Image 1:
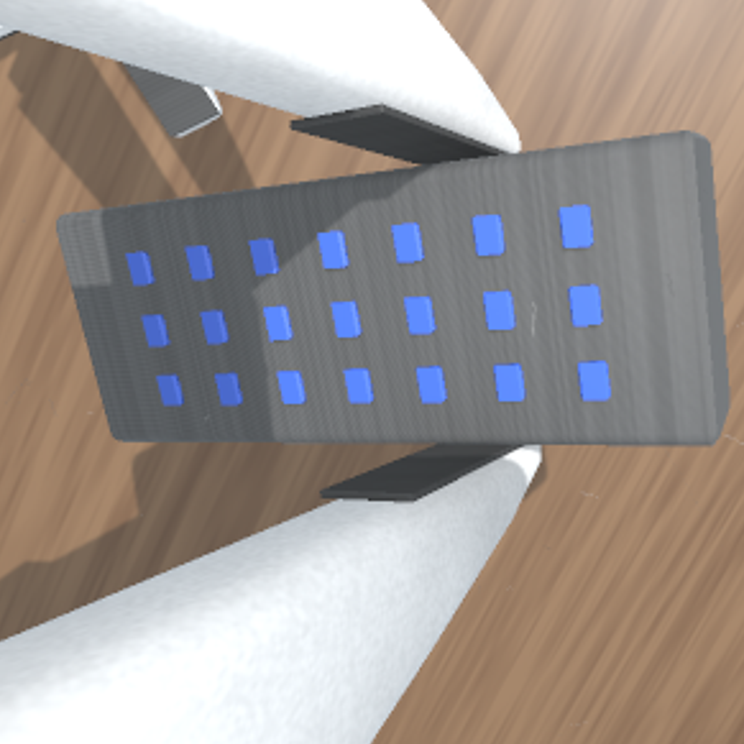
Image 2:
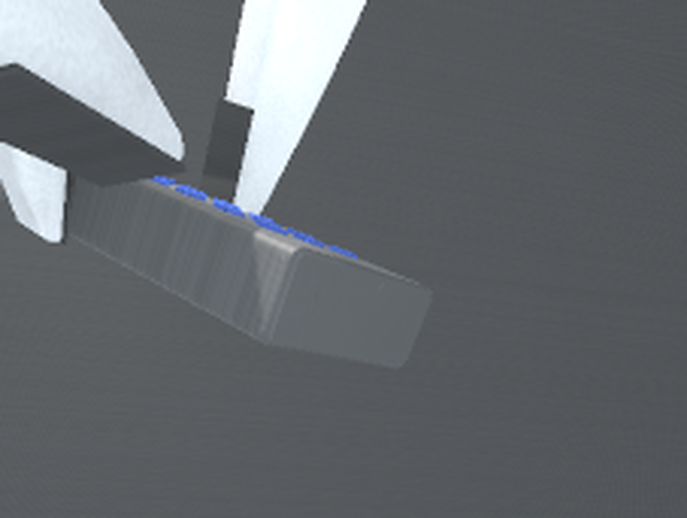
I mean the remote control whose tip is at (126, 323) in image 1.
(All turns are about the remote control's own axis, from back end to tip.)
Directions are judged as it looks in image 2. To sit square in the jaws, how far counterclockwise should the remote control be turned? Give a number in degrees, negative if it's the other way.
+9.3
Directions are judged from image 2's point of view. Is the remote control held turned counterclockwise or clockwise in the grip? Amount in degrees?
clockwise, 9.3°
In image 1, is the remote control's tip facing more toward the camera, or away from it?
away
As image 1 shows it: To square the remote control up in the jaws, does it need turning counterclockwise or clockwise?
clockwise
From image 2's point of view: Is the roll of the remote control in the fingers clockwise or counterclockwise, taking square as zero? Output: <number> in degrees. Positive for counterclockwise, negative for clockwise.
-9.3
